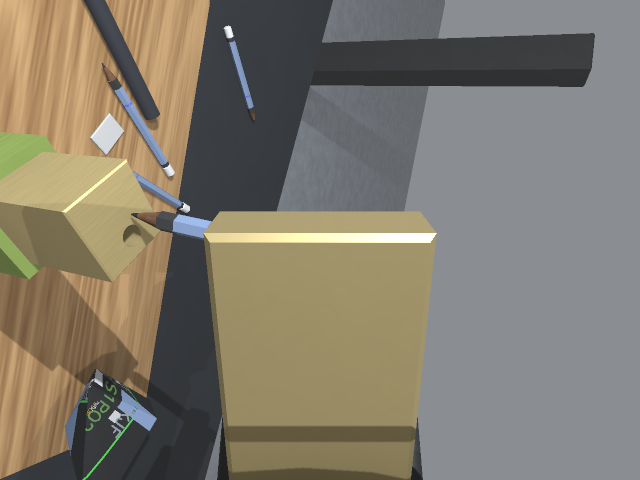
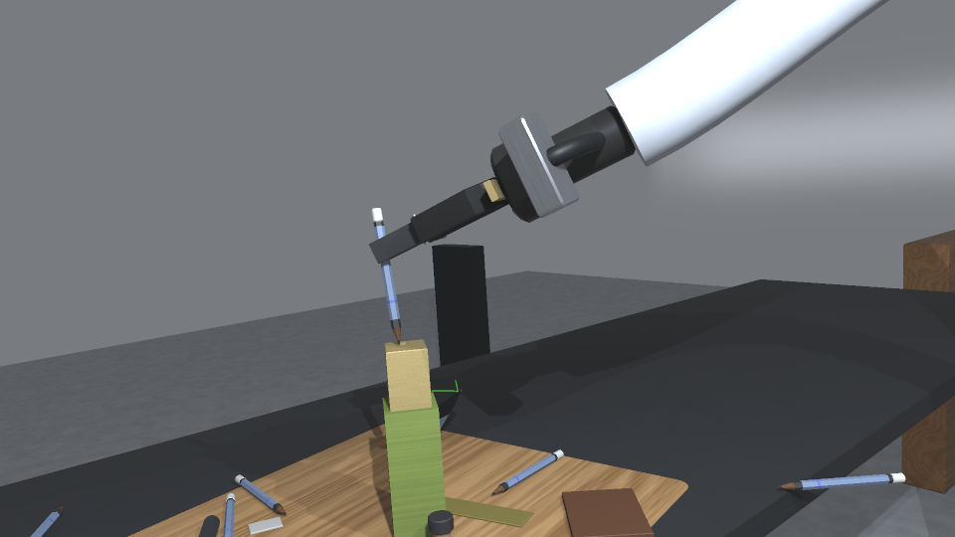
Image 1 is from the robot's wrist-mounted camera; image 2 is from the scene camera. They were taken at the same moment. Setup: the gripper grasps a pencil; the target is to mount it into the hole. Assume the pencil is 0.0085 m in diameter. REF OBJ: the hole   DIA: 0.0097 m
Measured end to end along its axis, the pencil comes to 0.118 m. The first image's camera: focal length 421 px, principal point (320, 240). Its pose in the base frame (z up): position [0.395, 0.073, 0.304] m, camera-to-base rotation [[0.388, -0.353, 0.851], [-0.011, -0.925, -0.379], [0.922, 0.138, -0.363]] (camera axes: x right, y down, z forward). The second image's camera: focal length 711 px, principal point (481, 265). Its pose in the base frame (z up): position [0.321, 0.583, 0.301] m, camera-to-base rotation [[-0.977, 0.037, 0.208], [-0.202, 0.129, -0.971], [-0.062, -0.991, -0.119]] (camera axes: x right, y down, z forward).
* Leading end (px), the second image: (399, 344)

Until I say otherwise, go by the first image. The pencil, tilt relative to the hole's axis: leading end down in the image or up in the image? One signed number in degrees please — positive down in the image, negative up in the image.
-3

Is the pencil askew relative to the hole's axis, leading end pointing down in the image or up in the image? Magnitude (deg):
Up, 3°
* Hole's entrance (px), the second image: (403, 343)

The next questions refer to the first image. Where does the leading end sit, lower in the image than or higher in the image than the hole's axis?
Higher
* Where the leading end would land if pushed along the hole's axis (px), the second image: (399, 346)
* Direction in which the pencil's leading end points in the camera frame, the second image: [0.17, 0.98, -0.04]
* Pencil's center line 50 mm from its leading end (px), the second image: (389, 286)
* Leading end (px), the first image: (131, 214)
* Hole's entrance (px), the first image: (132, 235)
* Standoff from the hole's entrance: 1.9 mm
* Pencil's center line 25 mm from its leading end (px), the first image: (185, 226)

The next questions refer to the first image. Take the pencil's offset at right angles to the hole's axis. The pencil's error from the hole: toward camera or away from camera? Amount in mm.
Toward camera, 4.1 mm.

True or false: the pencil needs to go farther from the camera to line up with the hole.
True
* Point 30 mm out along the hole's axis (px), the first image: (189, 245)

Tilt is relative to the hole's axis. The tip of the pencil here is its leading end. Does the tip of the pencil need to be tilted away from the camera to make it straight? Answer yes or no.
yes

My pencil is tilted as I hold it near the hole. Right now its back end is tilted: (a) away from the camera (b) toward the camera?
a
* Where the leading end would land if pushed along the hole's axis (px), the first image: (128, 213)
